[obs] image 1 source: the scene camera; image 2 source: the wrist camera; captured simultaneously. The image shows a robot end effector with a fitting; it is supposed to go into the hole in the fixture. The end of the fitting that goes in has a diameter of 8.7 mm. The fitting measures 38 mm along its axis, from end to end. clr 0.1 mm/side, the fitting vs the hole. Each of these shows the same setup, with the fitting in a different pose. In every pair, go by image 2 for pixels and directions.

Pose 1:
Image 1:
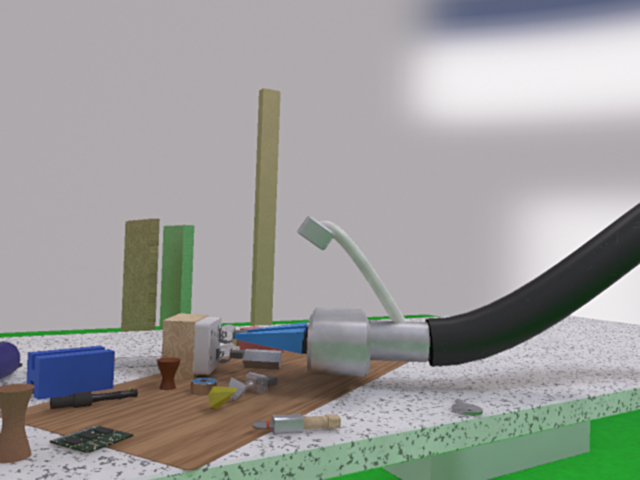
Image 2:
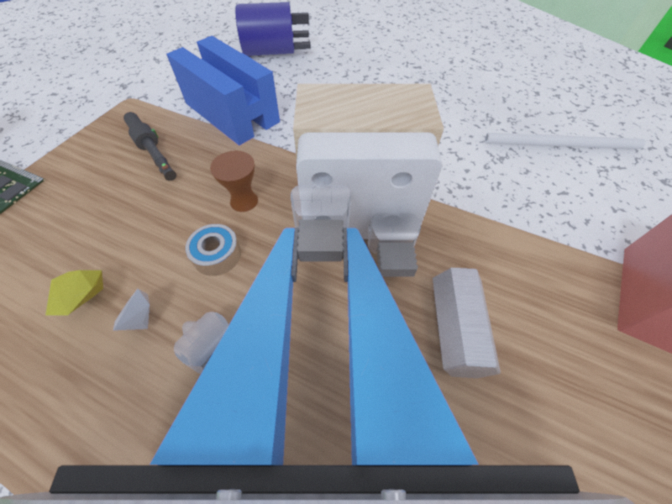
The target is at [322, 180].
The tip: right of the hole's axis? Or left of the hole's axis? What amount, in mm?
0.0 mm
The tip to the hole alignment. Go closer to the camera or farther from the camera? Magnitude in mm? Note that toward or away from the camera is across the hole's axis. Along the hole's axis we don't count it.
0.0 mm
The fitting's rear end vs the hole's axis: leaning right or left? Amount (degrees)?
0°
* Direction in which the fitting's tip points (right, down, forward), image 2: [0.00, -0.84, 0.55]

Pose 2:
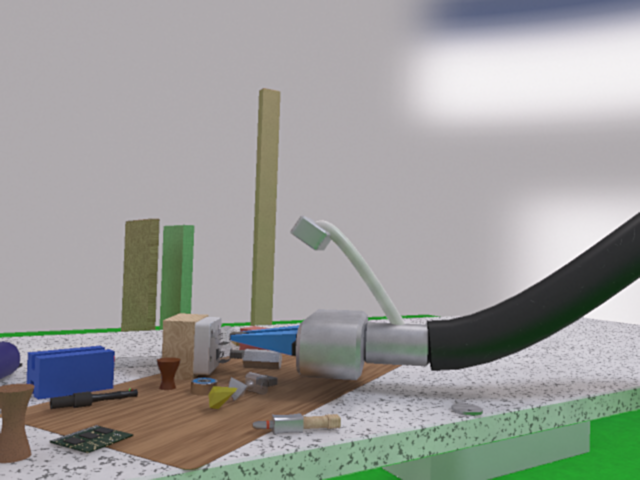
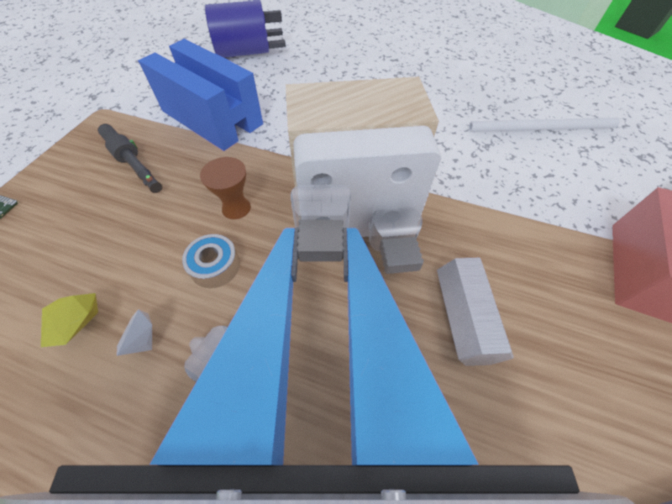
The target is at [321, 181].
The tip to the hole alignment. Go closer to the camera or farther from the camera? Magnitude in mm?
Closer, 1.6 mm
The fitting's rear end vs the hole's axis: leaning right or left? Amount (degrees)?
Left, 6°
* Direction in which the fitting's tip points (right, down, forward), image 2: [0.00, -0.84, 0.55]

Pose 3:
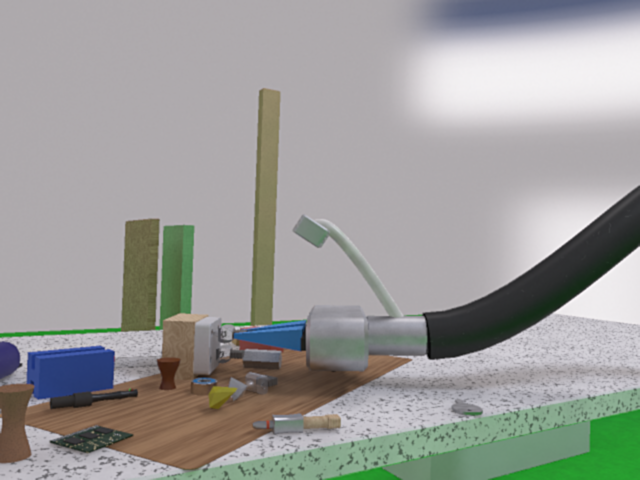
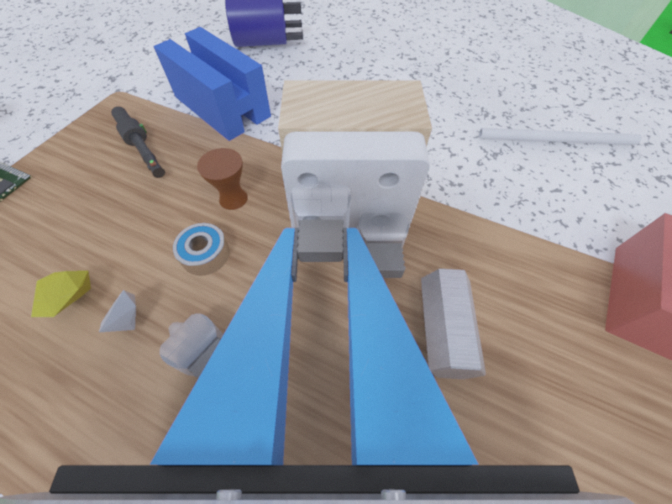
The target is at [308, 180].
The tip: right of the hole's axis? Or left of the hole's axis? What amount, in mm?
Right, 6.1 mm
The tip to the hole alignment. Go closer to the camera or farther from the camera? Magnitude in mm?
Closer, 0.2 mm
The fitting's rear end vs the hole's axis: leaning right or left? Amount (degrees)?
0°
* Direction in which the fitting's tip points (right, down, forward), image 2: [0.00, -0.85, 0.52]

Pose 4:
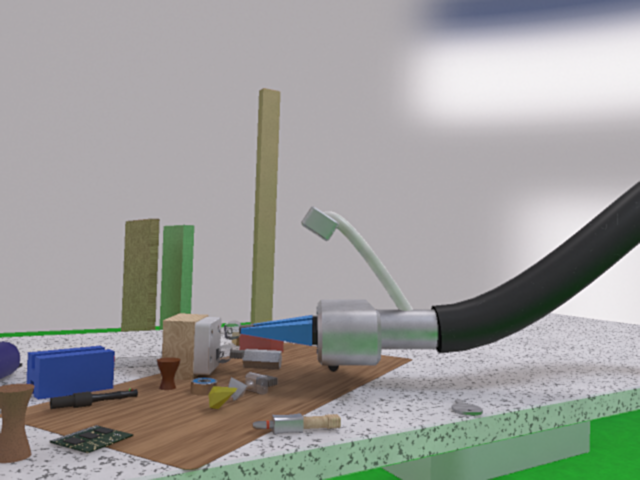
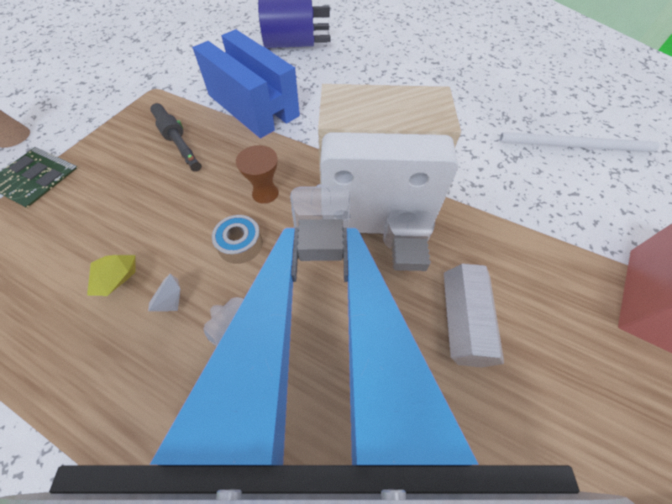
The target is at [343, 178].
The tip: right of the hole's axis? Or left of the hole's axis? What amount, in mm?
Left, 10.2 mm
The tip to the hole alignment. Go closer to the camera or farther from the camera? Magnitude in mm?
Farther, 4.3 mm
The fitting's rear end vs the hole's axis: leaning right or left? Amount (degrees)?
Right, 3°
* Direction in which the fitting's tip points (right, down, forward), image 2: [-0.01, -0.79, 0.61]

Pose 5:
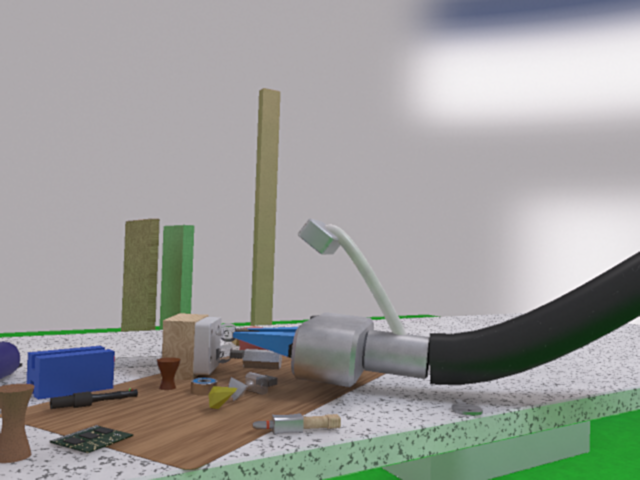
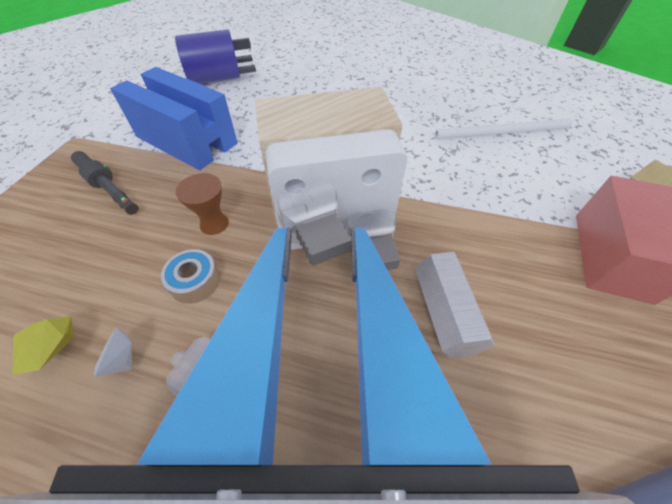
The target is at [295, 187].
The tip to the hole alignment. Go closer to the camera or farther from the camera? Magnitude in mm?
Farther, 1.5 mm
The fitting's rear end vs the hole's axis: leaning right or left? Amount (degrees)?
Right, 14°
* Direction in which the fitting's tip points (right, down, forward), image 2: [-0.42, -0.73, 0.53]
